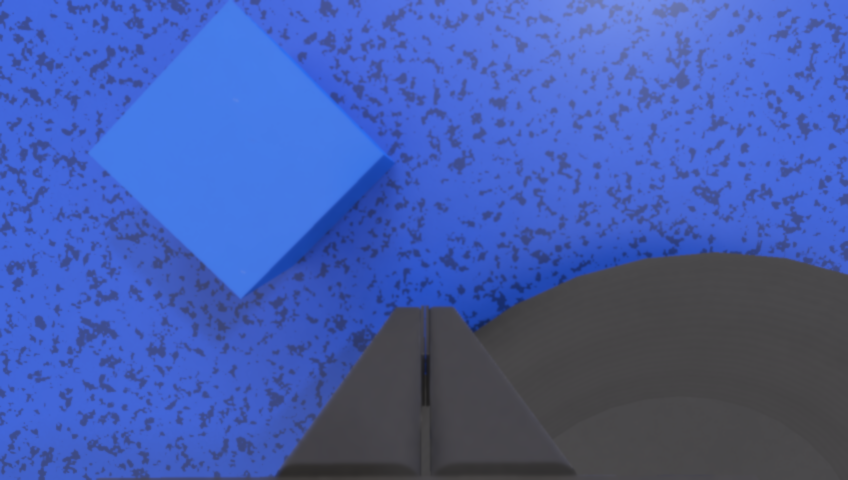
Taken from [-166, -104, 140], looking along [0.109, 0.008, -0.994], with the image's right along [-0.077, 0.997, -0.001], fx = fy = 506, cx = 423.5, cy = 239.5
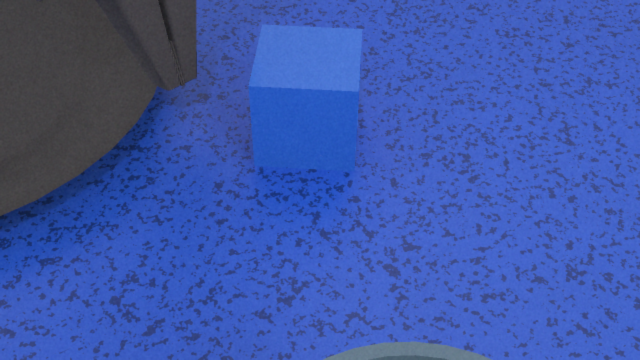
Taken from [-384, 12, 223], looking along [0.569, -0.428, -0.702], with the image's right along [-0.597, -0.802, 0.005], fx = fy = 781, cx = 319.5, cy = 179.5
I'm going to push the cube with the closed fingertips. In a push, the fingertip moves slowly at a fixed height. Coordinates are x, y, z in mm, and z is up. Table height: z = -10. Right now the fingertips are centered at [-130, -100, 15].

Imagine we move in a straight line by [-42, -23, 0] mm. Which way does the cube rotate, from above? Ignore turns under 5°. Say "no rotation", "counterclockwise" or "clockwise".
counterclockwise
